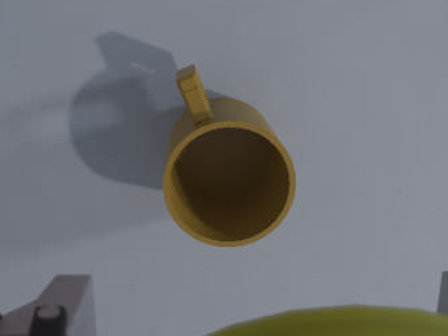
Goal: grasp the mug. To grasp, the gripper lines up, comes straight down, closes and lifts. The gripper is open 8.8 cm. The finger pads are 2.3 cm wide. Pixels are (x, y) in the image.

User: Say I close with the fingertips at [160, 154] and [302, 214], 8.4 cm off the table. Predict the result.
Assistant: The fingers miss it, and close on air.
